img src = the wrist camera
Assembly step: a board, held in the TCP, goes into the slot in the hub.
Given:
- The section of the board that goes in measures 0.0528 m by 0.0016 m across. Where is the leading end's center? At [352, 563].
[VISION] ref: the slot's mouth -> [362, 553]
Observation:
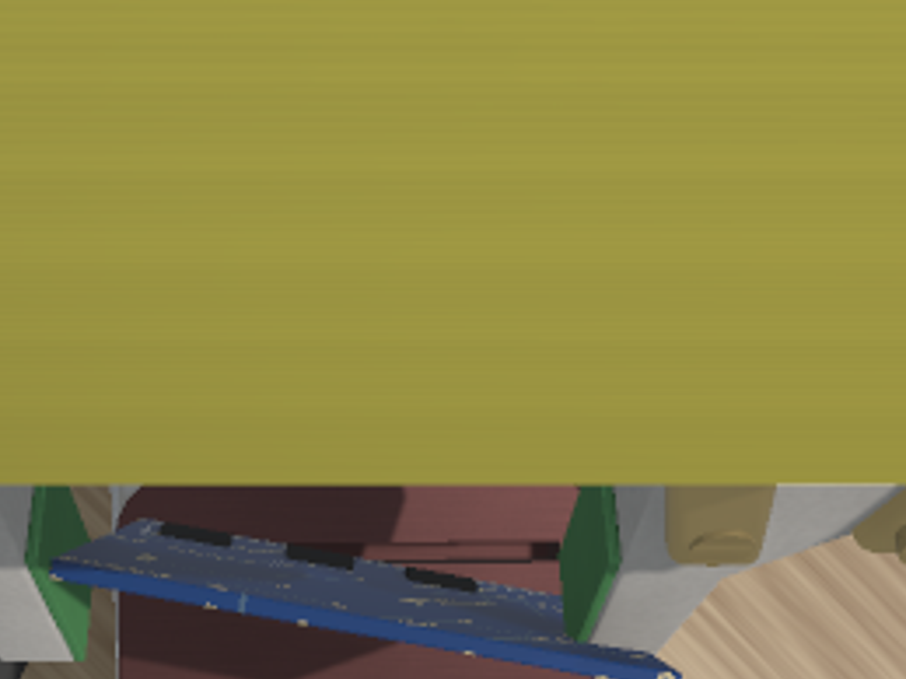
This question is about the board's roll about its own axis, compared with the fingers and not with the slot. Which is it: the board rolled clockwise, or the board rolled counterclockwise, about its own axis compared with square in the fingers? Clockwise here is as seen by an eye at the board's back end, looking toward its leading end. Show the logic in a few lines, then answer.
Across its leading end, its midline runs from [147, 525] to [553, 600]
Square in the fingers, that would run from [145, 563] to [557, 563]
So it's rolled about 11° clockwise
Answer: clockwise

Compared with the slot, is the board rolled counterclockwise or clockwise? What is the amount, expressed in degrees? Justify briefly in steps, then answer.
Across its leading end, its midline runs from [147, 525] to [553, 600]
Matched to the slot, that would run from [145, 563] to [557, 562]
So it's rolled about 11° clockwise
Answer: clockwise, 11°

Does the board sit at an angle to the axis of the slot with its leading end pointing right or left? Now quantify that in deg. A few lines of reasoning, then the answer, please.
Leading end at [352, 563]
50 mm back along its center line: [368, 623]
If it were straight, that would be at [416, 624]
The difference has a component of 48.0 px left
At about 11.86 px/mm, that's 48.0 / 11.86 = 4.0 mm
Its back end leans asin(4.0 / 50) = 5° that way, so its leading end points right
Answer: right, 5°
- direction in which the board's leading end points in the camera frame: [-0.02, -0.16, 0.99]

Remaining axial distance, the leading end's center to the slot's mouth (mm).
Hard to tell when looking along the axis: roughly 6 to 23 mm. A look from the side would help.
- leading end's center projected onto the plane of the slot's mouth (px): [342, 554]
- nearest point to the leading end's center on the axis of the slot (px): [373, 562]
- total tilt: 5°
